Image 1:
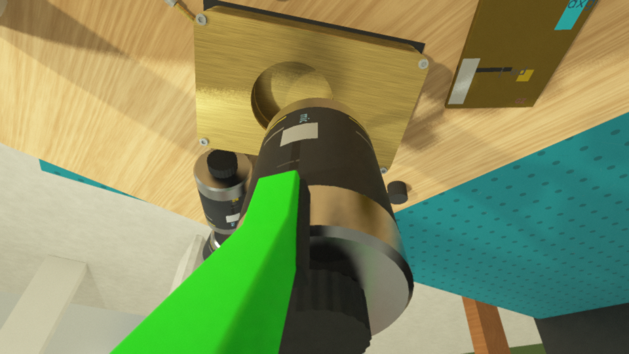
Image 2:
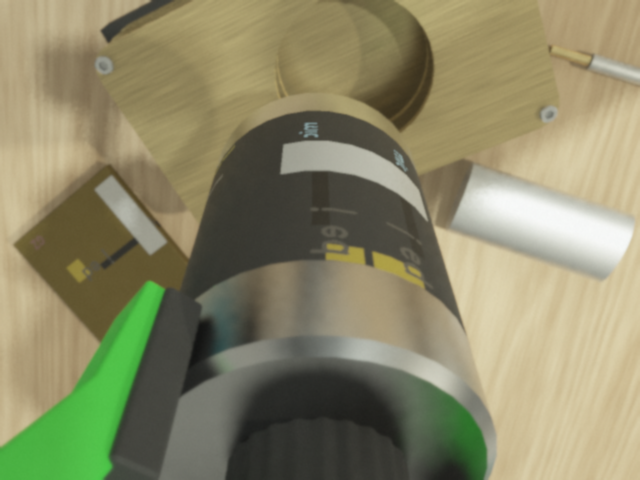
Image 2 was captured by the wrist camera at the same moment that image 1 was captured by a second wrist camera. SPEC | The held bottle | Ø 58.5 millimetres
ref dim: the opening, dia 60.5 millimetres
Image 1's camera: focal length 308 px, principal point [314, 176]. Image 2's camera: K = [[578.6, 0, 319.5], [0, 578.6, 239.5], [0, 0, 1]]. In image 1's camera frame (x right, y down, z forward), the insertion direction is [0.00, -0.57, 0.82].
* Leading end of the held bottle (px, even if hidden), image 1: [316, 147]
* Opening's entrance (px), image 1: [292, 104]
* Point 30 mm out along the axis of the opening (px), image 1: [289, 121]
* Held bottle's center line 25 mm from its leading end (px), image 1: [316, 172]
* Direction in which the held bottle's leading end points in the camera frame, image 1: [0.01, -0.57, 0.82]
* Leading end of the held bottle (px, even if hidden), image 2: [316, 185]
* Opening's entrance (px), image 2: [354, 76]
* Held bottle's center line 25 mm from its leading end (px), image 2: [316, 232]
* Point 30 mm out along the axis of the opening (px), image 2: [358, 106]
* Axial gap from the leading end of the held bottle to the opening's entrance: 65.5 mm
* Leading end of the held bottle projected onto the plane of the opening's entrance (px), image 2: [317, 103]
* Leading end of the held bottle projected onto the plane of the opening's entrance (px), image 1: [316, 103]
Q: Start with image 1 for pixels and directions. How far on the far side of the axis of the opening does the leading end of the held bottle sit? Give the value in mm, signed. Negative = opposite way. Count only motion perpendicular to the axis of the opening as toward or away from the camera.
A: -2.1
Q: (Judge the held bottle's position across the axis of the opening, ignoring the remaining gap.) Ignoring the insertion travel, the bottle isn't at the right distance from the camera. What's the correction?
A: Move it farther from the camera.
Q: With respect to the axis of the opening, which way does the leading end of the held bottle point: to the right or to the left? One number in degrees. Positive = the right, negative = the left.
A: 0
